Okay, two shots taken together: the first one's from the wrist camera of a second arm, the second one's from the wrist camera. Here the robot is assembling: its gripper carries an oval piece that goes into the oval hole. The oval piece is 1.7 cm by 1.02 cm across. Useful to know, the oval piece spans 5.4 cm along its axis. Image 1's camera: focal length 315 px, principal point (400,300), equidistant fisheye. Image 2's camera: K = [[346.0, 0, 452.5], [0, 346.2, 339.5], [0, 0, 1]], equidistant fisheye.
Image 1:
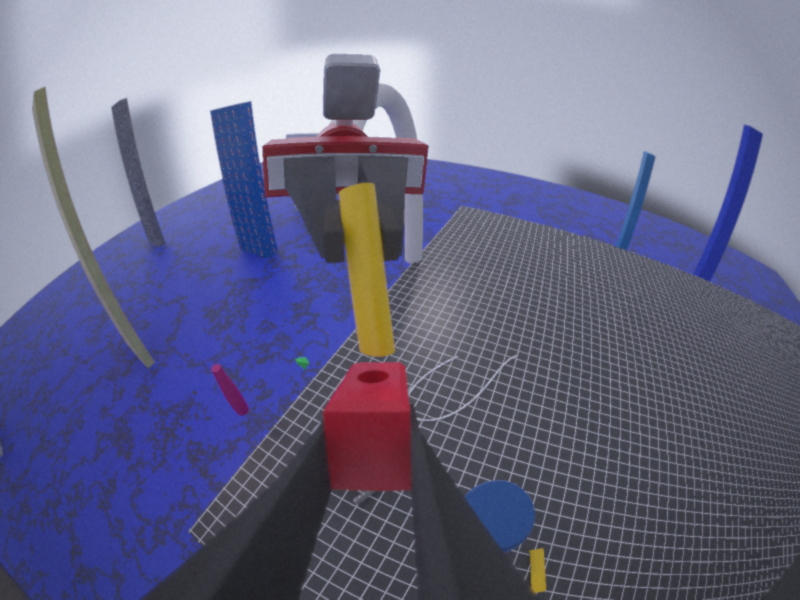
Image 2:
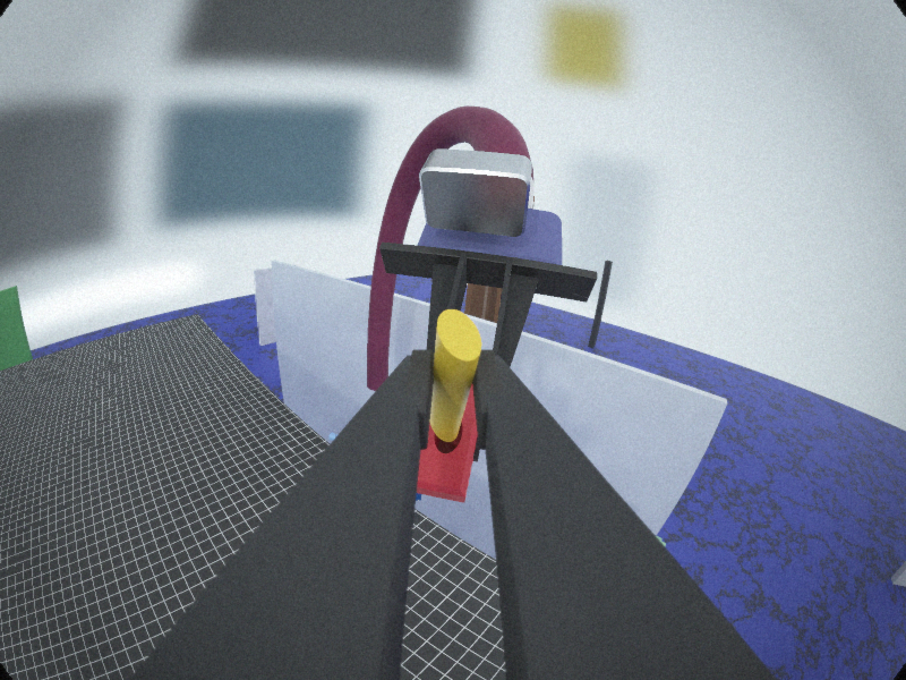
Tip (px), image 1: (376,349)
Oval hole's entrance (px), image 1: (373,376)
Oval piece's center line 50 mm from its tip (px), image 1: (357,200)
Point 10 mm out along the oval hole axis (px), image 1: (372,347)
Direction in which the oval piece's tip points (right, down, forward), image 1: [0.12, 0.98, 0.14]
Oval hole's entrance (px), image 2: (448,432)
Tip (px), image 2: (443,421)
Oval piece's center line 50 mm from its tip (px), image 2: (457,342)
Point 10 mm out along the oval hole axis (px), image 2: (447,425)
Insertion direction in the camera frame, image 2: [0.03, 0.53, 0.85]
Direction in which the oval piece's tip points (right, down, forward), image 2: [-0.09, 0.61, 0.79]
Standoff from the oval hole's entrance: 9.5 mm
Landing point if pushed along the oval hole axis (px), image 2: (445,429)
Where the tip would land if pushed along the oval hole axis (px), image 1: (377,377)

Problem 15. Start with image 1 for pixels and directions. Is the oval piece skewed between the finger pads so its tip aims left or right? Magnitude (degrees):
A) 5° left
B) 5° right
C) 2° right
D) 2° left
B

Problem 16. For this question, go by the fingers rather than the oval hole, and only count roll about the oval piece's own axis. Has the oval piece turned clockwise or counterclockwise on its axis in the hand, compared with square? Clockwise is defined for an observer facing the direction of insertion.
Counterclockwise

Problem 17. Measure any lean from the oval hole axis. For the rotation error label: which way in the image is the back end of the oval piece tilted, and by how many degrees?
Left, 6°

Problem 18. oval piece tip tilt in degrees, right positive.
6

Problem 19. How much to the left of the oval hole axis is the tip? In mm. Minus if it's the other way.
-1.6

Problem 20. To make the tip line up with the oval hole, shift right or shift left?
Left

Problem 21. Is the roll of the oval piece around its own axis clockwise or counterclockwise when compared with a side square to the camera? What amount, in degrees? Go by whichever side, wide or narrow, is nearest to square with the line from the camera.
Counterclockwise, 25°

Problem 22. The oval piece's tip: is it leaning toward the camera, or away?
away

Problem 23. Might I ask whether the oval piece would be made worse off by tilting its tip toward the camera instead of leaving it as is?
No

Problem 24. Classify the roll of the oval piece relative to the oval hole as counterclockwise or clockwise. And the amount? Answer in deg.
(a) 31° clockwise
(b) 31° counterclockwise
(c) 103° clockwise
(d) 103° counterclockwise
b

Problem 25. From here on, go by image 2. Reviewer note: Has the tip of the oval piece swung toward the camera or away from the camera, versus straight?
The tip has swung 5° toward the camera.

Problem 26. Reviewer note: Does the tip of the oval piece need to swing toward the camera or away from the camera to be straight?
The tip needs to swing 5° away from the camera.

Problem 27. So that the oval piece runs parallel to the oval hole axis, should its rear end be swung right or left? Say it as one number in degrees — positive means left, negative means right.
8

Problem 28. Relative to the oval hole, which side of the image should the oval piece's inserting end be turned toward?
Right
